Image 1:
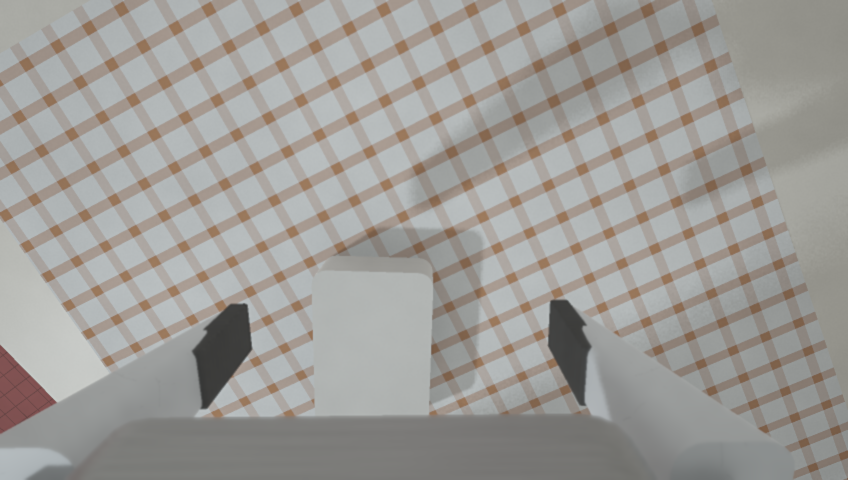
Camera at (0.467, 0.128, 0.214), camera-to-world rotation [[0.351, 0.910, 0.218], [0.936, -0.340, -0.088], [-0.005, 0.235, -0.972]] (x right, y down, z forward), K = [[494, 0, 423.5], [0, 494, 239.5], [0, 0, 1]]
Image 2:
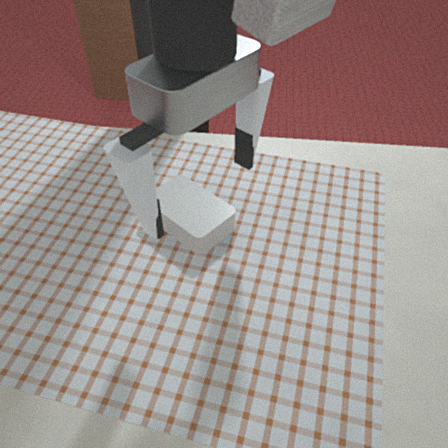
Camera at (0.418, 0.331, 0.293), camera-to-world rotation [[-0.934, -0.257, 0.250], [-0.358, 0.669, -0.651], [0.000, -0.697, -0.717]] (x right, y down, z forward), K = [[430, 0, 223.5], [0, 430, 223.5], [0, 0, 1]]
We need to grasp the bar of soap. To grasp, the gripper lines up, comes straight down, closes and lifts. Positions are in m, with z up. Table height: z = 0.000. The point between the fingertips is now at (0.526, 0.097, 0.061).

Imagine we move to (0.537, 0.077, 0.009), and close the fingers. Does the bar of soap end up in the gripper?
Yes.

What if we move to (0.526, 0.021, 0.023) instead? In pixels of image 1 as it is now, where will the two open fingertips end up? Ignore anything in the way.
(119, 348) and (354, 345)

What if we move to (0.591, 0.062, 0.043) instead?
(257, 476) and (502, 474)
